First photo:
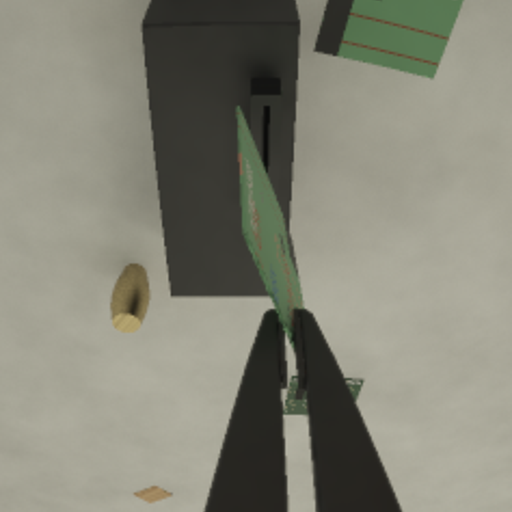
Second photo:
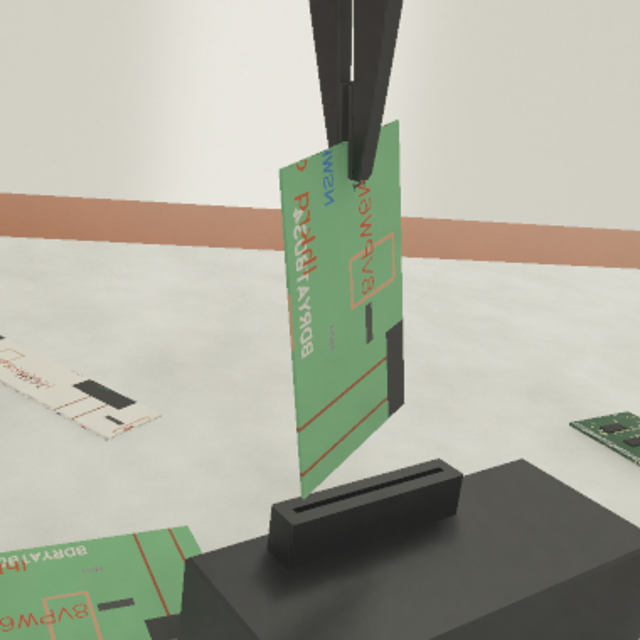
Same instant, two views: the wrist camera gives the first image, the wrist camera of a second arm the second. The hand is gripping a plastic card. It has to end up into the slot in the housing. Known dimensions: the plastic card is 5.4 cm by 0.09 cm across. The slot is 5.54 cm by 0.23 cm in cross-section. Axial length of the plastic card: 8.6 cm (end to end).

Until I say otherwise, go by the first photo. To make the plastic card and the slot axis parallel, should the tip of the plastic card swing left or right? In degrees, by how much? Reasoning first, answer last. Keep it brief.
Tip at (266,175)
50 mm back along its center line: (276,249)
If it were straight, that would be at (270,276)
The difference has a component of 6.5 px right
At about 3.59 px/mm, that's 6.5 / 3.59 = 1.8 mm
Its tail end leans asin(1.8 / 50) = 2° that way, so its tip points left
=> 2° right
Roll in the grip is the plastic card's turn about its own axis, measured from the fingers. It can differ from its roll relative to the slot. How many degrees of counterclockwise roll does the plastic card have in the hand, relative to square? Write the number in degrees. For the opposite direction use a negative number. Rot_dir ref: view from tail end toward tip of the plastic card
20
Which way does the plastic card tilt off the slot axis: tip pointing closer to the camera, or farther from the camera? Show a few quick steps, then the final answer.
If it were straight, the plastic card would be seen about 35° from end-on
It's seen about 24° from end-on
Its tail end leans 35 - 24 = 11° closer to the camera, so its tip points farther from the camera
=> Farther
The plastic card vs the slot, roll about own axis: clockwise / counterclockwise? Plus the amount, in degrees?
20° counterclockwise
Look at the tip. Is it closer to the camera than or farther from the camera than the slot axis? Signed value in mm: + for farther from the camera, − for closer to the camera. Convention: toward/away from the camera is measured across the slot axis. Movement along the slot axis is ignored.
-8.4
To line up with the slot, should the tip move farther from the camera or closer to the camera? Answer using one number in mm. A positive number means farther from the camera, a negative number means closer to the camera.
8.4
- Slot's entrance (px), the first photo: (265,171)
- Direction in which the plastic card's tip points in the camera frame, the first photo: [-0.03, -0.62, 0.78]
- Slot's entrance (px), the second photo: (372,488)
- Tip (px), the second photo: (357,447)
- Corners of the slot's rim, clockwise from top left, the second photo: (292,508), (439,467), (444,470), (297,513)
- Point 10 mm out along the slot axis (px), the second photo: (377,457)
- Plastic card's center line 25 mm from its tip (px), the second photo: (354,366)
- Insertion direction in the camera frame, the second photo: [-0.09, 0.96, 0.26]
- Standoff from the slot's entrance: 15.1 mm
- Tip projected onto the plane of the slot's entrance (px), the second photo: (350,495)
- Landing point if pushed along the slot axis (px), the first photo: (264,152)
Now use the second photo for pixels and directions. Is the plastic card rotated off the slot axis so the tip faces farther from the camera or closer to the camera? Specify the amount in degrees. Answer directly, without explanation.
6° farther
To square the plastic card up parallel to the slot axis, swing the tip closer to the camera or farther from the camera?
Closer
